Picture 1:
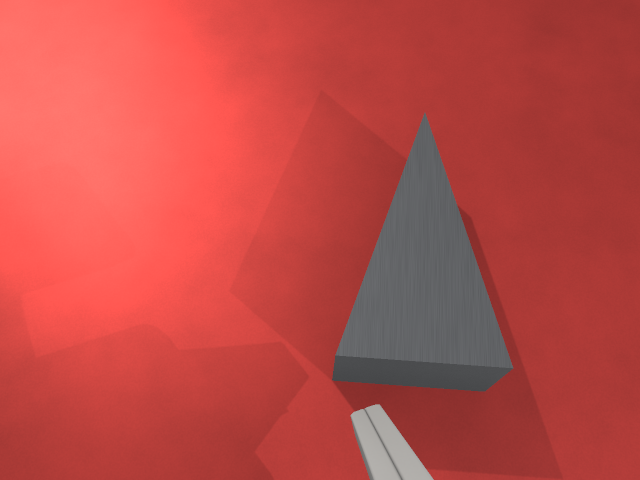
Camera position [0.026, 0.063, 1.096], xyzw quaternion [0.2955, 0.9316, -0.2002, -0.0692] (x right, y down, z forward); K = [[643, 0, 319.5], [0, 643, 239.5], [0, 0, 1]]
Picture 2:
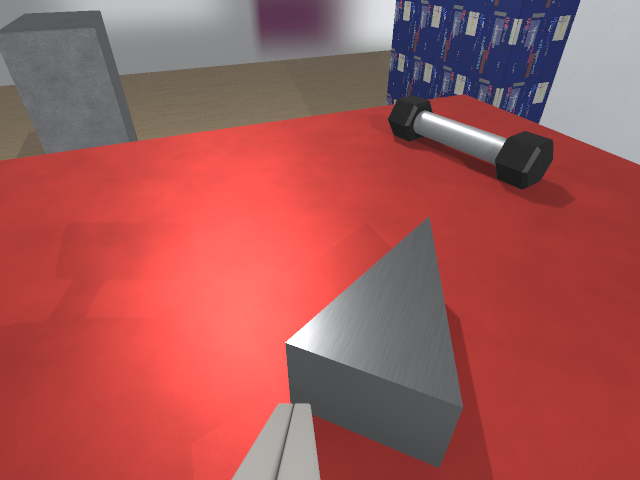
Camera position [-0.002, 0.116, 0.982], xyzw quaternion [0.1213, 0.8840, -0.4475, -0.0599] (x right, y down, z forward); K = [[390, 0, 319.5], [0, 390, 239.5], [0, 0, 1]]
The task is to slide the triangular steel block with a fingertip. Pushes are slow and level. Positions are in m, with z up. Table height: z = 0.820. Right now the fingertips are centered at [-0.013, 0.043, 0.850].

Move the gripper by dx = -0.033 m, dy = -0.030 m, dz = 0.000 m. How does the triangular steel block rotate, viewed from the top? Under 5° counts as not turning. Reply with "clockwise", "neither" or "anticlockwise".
clockwise
